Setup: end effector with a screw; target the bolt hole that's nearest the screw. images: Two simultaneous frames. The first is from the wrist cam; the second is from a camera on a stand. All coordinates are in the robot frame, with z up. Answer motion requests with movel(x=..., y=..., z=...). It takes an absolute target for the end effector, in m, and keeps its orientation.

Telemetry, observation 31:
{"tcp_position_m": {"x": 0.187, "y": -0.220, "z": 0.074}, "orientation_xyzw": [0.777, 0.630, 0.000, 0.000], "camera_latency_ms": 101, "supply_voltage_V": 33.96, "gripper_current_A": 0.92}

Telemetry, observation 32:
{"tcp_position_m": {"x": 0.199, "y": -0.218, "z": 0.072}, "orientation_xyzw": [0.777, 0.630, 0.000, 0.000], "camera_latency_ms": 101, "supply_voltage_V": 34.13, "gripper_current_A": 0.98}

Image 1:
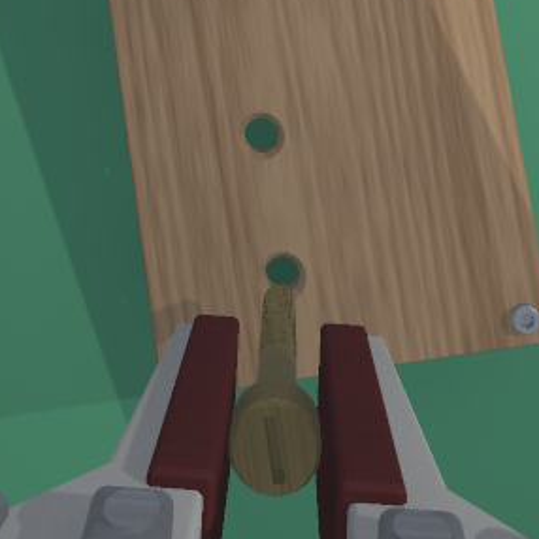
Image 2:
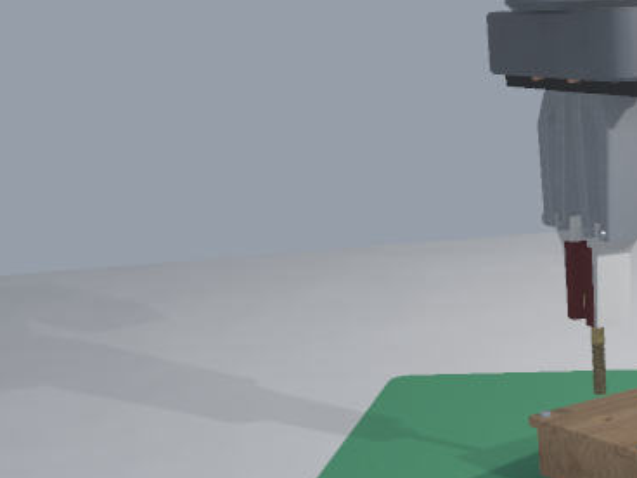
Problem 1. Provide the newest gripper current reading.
0.98 A
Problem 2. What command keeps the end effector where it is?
movel(x=0.199, y=-0.218, z=0.072)
